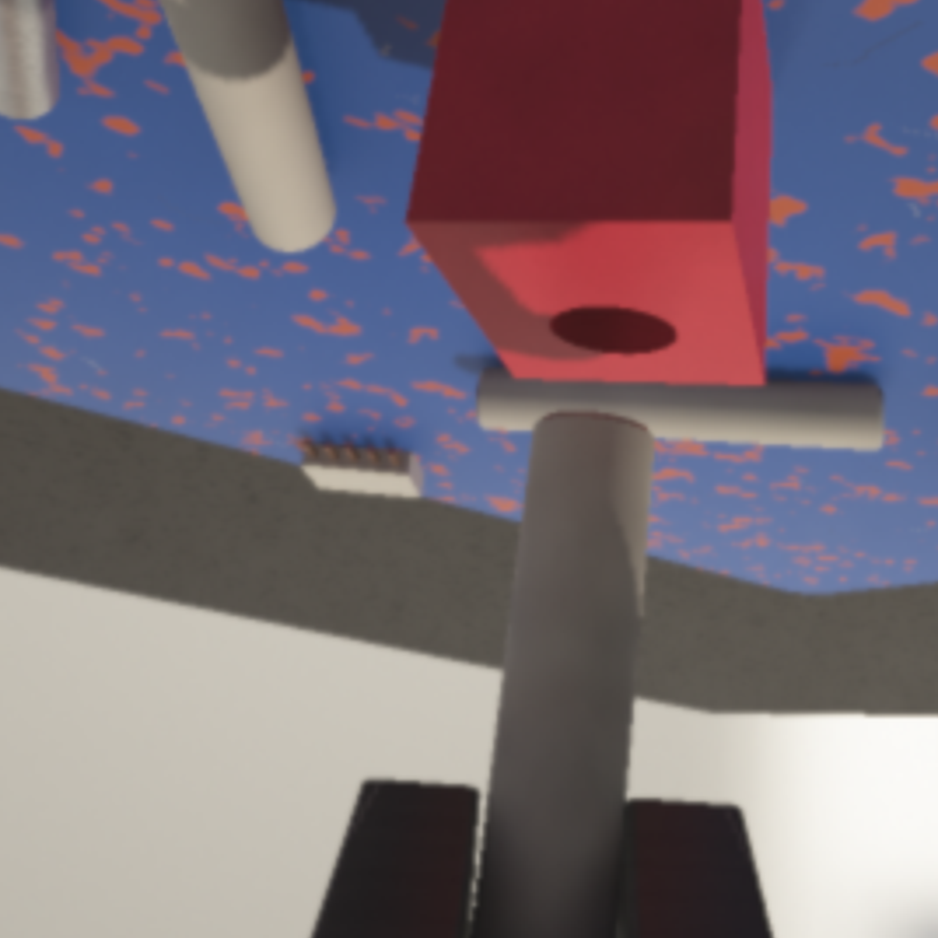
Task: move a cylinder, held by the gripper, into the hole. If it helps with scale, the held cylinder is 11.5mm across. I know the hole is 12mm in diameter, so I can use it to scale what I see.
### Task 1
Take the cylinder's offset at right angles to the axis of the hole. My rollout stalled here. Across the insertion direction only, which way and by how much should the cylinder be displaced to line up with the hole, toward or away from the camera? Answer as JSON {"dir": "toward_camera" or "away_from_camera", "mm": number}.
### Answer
{"dir": "toward_camera", "mm": 5.2}
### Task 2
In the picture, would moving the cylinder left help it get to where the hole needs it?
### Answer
No
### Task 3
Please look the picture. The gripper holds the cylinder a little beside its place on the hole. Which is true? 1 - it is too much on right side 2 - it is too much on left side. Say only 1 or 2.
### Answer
2
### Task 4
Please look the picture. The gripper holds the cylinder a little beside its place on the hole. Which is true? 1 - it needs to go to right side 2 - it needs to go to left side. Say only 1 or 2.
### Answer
1
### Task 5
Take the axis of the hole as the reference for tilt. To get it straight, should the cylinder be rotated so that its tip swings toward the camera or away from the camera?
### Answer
Away from the camera
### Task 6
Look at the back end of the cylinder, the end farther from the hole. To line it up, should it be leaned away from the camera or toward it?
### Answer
Toward it
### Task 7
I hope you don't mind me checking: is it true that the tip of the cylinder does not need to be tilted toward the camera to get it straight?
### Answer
Yes
